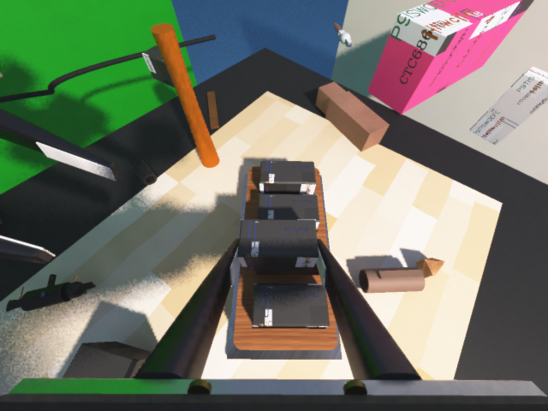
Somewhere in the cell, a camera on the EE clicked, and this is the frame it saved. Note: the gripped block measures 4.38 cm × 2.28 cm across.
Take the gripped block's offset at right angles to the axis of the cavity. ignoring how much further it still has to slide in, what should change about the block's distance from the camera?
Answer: make it farther

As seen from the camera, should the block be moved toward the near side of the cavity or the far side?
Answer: far

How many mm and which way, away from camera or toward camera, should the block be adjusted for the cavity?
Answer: 1.1 mm away from the camera.

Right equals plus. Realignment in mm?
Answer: 7.1 mm
